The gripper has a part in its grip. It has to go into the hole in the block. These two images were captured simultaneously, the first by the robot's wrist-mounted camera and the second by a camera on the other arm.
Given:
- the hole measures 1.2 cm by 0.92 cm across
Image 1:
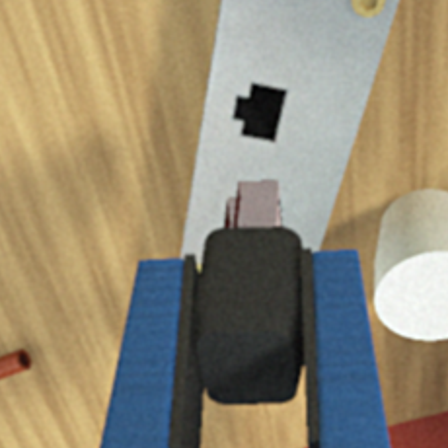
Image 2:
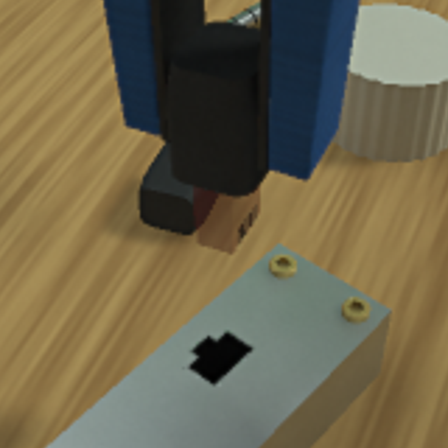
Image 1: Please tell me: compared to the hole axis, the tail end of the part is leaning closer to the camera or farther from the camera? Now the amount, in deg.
1 degree closer

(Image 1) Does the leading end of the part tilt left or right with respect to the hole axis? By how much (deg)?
1 degree right

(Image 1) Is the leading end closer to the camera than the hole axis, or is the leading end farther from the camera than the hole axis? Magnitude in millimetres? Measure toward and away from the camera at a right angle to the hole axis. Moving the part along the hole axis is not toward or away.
3.0 mm closer

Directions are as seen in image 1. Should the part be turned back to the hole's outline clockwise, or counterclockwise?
clockwise

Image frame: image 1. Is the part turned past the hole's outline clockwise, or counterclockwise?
counterclockwise
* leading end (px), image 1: (261, 208)
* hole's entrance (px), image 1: (263, 113)
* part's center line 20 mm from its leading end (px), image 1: (254, 289)
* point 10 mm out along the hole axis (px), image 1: (262, 142)
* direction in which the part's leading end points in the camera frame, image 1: [0.00, -0.74, 0.67]
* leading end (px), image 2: (229, 229)
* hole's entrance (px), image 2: (220, 358)
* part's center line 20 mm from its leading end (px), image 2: (228, 136)
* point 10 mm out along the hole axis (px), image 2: (220, 325)
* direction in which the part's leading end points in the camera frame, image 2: [-0.04, 0.65, 0.76]
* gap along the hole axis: 33.2 mm
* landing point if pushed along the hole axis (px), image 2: (230, 348)
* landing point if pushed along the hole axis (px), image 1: (266, 99)

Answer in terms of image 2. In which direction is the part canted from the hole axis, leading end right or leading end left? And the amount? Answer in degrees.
1 degree right

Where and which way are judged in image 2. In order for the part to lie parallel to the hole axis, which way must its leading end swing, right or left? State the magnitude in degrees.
1 degree left
